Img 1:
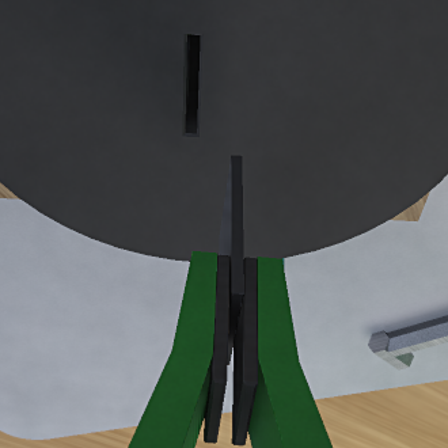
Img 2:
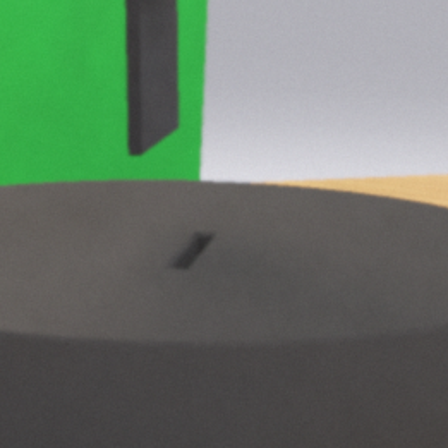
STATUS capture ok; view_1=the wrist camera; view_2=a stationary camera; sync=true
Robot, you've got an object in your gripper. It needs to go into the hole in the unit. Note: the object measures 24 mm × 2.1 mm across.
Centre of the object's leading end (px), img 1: (230, 197)
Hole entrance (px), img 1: (192, 89)
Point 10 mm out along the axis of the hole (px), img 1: (189, 126)
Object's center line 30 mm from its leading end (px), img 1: (230, 322)
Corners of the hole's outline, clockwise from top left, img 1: (186, 36), (200, 37), (196, 135), (185, 134)
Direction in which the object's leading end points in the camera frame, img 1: [0.02, -0.83, 0.56]
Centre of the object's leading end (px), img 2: (154, 141)
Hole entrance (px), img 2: (191, 249)
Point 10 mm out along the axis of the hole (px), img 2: (193, 178)
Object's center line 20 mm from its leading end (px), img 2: (152, 2)
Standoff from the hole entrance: 12.1 mm
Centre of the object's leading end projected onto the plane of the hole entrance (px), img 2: (152, 224)
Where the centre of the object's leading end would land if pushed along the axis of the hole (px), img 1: (231, 153)

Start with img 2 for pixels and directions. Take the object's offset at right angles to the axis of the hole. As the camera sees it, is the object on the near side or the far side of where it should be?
the far side

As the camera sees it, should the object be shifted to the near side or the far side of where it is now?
the near side

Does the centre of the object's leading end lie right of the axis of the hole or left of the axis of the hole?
Left

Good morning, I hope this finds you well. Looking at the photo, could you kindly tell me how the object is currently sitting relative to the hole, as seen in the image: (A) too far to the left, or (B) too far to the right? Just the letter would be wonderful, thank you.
A

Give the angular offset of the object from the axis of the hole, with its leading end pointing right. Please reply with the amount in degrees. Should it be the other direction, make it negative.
2

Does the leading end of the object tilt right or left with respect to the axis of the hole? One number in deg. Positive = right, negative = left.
2

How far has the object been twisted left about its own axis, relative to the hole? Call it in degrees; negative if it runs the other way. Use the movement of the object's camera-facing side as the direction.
2

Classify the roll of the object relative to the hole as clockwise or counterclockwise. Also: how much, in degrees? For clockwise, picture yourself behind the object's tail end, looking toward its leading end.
Clockwise, 2°

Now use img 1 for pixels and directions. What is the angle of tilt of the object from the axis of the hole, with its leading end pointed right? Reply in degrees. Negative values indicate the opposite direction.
-2

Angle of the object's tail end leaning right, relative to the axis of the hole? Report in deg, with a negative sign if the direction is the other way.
2
